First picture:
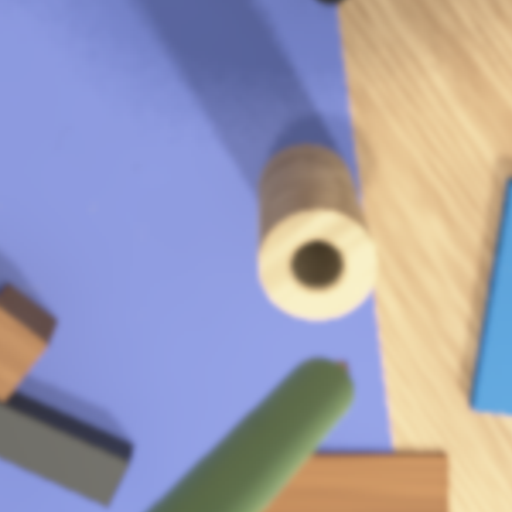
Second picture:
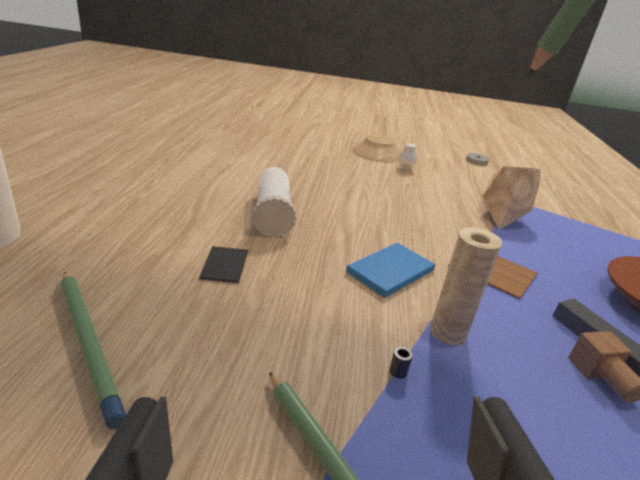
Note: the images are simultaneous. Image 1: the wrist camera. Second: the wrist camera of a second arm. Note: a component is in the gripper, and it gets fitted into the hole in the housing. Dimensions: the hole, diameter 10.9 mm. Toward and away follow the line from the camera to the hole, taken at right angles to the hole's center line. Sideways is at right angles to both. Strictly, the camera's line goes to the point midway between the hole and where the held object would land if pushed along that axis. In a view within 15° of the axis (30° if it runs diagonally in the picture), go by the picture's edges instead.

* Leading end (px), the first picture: (345, 363)
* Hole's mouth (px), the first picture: (317, 265)
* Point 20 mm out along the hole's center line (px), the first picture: (321, 293)
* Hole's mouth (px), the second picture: (480, 237)
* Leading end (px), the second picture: (529, 74)
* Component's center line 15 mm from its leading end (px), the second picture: (551, 42)
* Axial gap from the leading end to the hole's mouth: 89.6 mm
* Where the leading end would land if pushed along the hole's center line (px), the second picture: (472, 244)
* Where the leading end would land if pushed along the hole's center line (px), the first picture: (318, 215)
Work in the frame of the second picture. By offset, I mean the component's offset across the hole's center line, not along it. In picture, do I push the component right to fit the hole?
Yes
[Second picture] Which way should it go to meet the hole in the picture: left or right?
Right
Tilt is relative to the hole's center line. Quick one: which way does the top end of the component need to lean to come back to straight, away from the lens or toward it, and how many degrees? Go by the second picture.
Away from the lens, 7°
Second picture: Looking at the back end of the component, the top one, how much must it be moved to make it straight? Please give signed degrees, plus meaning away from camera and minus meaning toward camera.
+7°
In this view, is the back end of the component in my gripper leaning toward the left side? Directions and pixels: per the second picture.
No
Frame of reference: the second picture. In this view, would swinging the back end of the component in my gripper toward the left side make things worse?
No
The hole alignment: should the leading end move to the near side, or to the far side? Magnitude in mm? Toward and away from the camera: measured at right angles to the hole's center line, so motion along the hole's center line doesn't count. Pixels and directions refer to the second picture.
Far side, 10.4 mm
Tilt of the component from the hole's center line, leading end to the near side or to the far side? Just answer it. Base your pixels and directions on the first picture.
Far side
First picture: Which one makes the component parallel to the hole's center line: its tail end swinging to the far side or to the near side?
Far side
